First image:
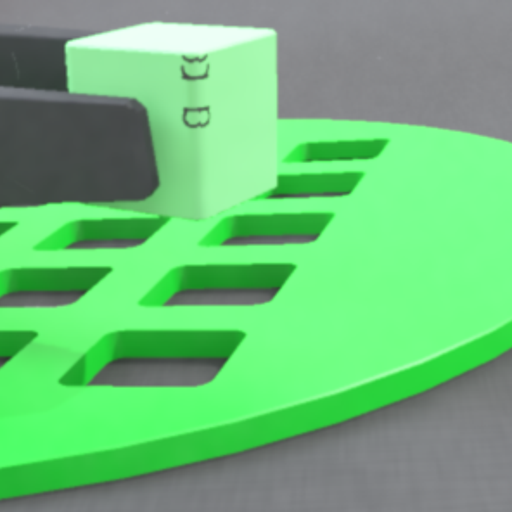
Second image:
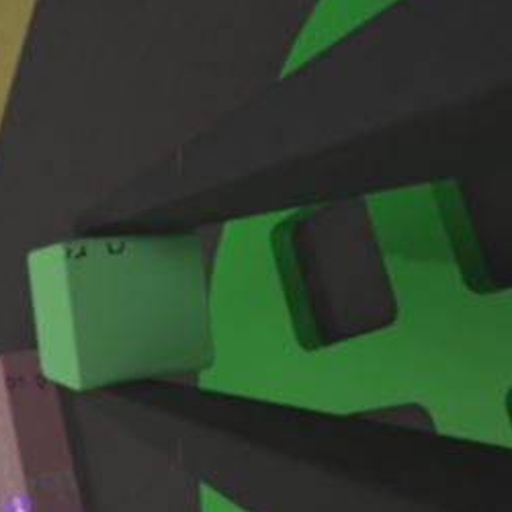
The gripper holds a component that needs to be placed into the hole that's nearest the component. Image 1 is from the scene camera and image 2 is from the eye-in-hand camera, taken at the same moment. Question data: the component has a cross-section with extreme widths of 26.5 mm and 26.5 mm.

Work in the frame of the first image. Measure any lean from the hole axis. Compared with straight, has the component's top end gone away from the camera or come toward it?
Toward
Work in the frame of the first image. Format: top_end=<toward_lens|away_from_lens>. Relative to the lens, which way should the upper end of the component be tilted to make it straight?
top_end=away_from_lens
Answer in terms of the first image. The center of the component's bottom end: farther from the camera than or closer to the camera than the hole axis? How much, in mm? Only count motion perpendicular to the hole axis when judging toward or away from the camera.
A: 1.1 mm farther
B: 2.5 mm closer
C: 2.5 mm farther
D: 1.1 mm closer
B
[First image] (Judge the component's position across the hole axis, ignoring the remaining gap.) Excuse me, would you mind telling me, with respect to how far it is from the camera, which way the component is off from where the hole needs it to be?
Too near the camera
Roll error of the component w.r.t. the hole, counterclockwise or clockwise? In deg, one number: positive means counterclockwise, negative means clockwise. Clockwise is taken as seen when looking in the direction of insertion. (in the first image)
-15.4
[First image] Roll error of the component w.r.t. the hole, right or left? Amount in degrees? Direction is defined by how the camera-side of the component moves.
15.4° left
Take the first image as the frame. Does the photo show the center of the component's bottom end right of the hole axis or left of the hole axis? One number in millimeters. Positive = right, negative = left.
+7.8
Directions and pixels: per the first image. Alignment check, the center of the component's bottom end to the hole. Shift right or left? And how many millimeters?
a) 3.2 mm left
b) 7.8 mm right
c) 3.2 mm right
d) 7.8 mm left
d
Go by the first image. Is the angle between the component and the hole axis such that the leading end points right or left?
left
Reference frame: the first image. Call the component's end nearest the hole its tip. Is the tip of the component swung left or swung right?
It's swung left.
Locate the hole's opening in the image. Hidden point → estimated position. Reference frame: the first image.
[154, 356]
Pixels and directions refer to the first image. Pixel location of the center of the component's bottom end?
[178, 195]
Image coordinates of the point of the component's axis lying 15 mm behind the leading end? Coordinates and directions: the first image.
[175, 107]
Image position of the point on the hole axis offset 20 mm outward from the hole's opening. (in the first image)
[141, 252]
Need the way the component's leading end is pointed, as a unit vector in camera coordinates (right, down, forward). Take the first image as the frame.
[0.02, 0.91, 0.42]
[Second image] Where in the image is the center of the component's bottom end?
[177, 298]
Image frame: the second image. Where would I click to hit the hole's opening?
[326, 270]
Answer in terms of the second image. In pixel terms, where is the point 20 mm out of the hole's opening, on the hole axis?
[242, 280]
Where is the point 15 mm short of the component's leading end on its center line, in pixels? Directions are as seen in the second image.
[107, 308]
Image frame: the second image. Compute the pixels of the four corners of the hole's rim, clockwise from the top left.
[265, 229], [356, 172], [403, 322], [300, 355]
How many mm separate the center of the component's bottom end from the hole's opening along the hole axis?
30.1 mm
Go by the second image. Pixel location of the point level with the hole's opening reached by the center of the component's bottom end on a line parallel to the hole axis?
[301, 283]
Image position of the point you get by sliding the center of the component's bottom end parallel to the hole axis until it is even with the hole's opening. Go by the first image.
[197, 356]
